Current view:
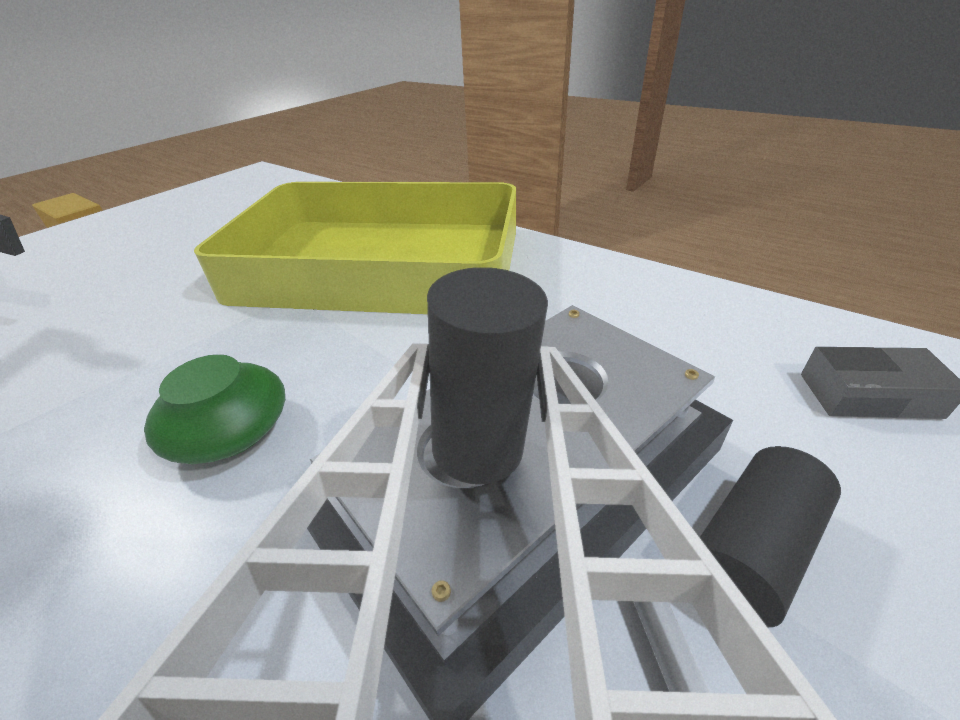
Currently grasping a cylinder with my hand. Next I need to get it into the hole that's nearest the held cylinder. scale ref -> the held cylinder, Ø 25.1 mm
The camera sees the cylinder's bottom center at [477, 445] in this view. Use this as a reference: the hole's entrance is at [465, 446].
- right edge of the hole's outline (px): [509, 442]
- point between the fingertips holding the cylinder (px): [483, 351]
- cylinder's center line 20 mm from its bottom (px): [481, 393]
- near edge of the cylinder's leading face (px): [481, 484]
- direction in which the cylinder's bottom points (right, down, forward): [-0.05, 0.76, 0.64]
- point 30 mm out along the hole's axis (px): [458, 367]
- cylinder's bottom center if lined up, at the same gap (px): [464, 433]
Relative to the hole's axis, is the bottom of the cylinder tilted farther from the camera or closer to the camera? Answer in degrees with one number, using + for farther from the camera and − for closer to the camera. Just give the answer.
1
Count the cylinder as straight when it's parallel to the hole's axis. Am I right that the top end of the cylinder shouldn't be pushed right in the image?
Yes
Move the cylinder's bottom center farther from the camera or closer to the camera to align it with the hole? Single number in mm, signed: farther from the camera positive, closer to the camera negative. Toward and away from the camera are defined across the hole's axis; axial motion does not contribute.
4.6
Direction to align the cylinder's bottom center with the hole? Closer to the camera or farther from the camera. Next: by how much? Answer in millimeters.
4.6 mm farther
